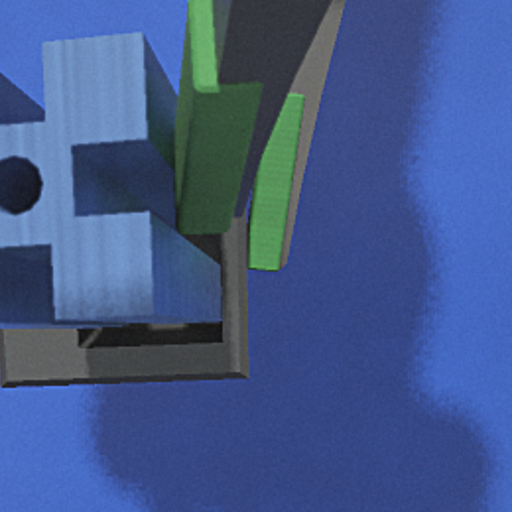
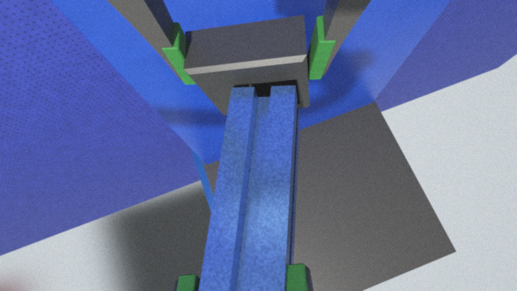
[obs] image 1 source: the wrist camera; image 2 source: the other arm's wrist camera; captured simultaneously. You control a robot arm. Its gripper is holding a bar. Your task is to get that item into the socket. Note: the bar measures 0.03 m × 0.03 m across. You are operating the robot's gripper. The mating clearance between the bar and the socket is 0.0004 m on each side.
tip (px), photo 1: [145, 250]
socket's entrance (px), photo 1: [147, 273]
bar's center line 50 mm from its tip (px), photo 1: [104, 230]
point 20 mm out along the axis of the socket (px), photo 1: [143, 288]
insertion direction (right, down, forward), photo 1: [0.11, -0.32, 0.94]
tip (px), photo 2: [268, 104]
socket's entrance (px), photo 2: [269, 95]
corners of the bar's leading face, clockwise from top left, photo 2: [231, 87], [295, 85], [300, 119], [246, 119]
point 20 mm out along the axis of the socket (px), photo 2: [270, 131]
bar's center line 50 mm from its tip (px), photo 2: [258, 201]
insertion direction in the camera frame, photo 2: [-0.02, -0.97, 0.25]
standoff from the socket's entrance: 7 mm
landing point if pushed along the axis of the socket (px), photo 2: [267, 91]
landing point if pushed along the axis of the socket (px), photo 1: [146, 245]
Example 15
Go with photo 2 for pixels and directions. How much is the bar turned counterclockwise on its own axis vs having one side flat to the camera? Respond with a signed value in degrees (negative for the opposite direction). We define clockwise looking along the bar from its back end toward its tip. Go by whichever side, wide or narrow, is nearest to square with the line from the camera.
12.4
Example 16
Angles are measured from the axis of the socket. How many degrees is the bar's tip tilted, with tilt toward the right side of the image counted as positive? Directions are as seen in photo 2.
6.4°
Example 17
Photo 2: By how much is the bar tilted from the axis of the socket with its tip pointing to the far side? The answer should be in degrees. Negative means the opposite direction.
10.5
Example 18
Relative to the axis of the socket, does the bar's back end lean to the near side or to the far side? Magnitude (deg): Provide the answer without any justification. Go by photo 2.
near side, 10.5 degrees
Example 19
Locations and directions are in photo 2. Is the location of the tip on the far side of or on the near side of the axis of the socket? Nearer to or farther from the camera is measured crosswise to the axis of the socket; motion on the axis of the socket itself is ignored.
near side
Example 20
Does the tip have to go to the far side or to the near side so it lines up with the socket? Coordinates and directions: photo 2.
far side
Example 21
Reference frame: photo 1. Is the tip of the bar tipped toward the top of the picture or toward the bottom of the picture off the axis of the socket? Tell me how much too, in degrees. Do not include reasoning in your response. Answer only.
down, 10.9 degrees
